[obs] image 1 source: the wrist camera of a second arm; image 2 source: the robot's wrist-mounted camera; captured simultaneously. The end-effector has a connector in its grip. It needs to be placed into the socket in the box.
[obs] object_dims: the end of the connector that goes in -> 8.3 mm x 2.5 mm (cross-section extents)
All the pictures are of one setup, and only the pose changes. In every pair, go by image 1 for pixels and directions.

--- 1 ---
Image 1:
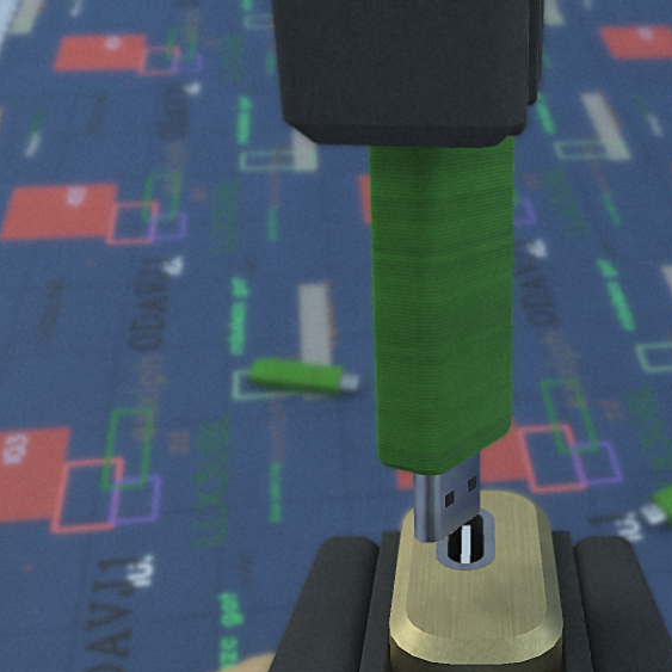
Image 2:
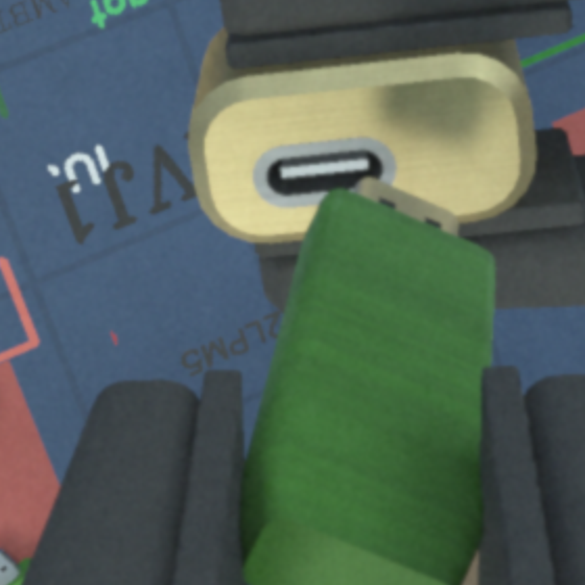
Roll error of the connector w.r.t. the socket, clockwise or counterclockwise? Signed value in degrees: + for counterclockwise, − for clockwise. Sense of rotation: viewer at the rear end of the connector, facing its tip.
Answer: -30.1

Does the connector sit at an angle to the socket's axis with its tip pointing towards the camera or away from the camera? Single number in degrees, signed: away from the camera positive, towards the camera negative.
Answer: -5.5

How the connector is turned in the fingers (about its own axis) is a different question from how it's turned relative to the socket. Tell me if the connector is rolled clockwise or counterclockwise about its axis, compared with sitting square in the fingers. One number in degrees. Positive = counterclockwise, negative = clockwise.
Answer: -24.0

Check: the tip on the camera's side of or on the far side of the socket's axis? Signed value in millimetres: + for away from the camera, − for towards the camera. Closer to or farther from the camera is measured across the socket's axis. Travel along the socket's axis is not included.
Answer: -6.0
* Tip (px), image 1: (448, 525)

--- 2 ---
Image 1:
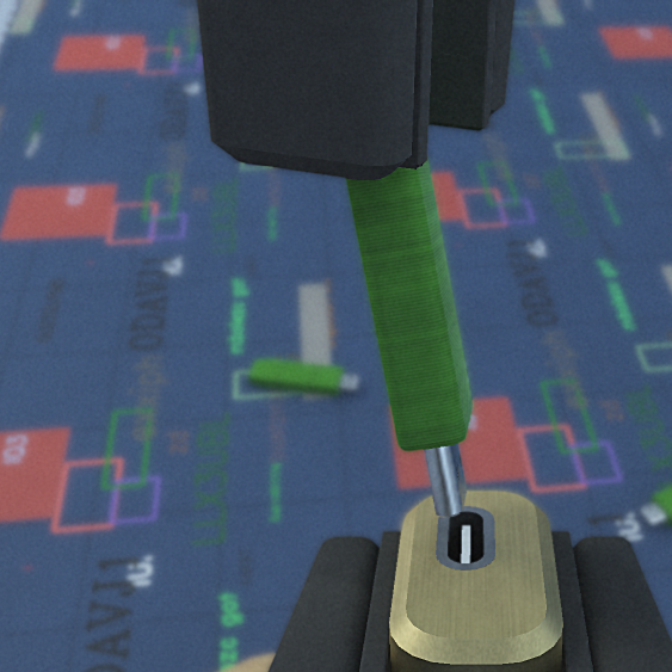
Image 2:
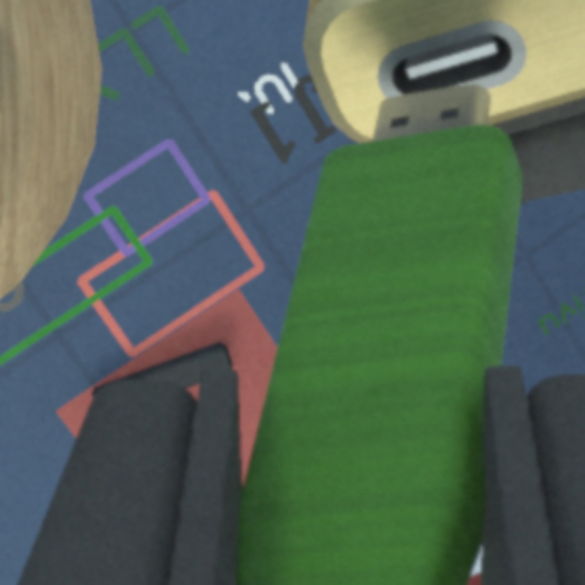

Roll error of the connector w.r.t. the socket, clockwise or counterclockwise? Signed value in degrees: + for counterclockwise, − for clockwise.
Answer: -2.1

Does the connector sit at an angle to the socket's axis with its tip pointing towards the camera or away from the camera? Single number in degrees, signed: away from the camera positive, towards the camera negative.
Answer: -10.9

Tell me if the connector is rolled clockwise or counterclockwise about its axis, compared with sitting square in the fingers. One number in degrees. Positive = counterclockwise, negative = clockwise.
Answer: 17.8

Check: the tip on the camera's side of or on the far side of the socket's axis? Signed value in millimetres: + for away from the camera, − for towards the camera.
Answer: 1.7
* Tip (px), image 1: (452, 502)

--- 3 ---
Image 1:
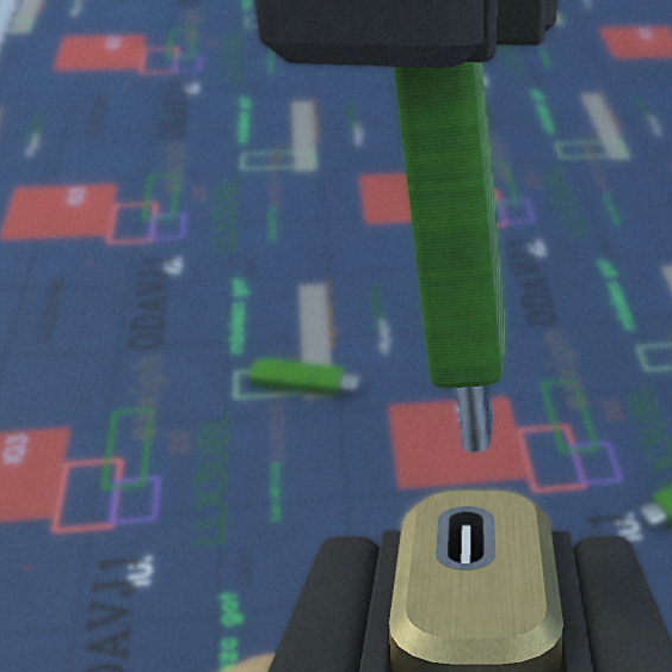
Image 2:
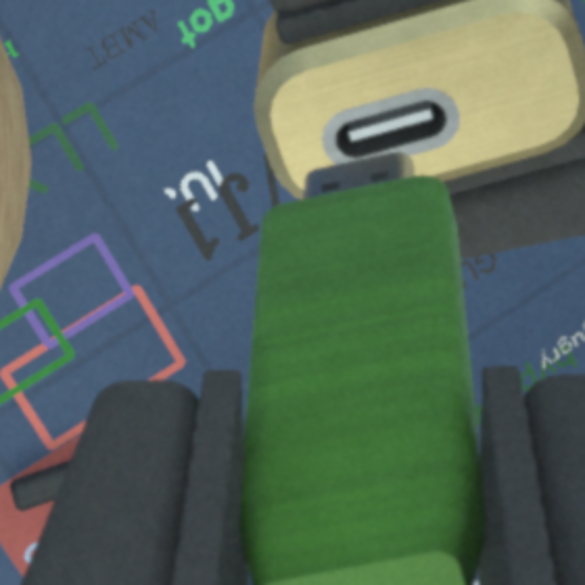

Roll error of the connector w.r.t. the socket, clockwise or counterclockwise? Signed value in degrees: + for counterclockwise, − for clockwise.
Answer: -3.5

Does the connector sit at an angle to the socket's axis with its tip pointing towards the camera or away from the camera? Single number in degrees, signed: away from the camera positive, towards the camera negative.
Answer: -1.6

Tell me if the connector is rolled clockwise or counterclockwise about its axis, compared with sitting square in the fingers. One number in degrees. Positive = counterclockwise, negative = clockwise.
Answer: 12.9

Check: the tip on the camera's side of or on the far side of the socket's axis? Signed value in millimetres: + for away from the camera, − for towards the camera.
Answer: 2.3
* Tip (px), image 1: (478, 434)

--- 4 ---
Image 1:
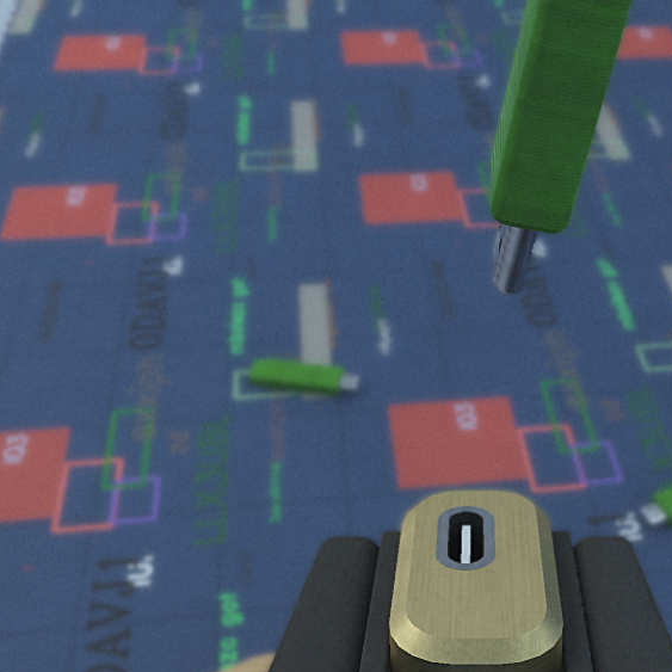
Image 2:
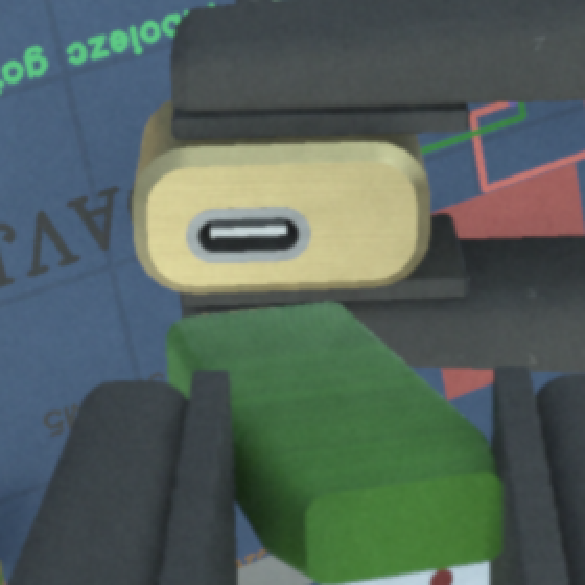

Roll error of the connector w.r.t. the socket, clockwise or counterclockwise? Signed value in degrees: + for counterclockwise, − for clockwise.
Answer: 0.0

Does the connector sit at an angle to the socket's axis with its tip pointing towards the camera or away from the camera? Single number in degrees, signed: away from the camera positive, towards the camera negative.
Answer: 12.3

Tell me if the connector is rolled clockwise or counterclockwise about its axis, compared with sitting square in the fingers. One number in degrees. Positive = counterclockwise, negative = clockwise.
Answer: 2.0

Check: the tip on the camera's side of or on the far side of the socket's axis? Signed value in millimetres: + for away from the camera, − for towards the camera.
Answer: 0.5
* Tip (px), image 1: (506, 270)
